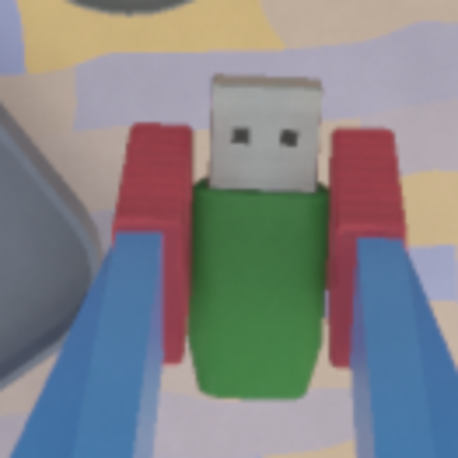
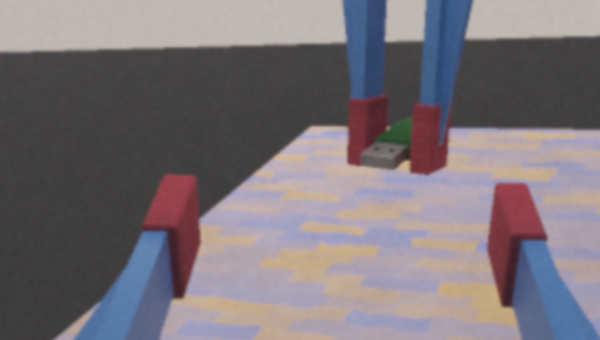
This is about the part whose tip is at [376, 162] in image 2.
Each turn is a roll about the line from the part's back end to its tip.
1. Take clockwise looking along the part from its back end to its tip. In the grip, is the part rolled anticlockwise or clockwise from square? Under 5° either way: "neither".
neither
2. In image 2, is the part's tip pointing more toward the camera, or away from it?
toward
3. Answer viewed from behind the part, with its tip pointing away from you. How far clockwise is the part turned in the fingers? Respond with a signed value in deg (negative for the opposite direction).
1
